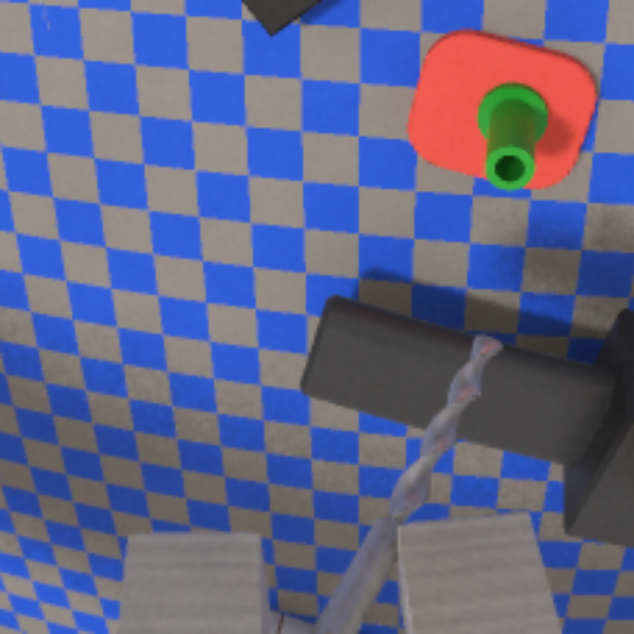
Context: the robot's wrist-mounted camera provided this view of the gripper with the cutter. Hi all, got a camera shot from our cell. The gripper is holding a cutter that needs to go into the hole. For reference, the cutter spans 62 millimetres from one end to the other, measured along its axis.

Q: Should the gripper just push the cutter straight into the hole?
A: Not yet. Tilt the cutter's rear end 13.4° right, pivoting on its leading end. Shift the cutter 1 mm right and 10 mm towards the camera. Then slide it straight in.
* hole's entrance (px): (509, 168)
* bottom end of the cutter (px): (489, 342)
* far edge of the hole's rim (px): (508, 181)
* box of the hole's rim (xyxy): [494, 155, 524, 181]
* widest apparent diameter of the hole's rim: 30 px
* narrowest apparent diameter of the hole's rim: 26 px
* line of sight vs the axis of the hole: 29.1°
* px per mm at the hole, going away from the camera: 6.0
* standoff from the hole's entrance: 29 mm
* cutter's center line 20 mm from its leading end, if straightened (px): (479, 451)
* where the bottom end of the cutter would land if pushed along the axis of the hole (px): (499, 223)
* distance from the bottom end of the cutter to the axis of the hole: 10 mm
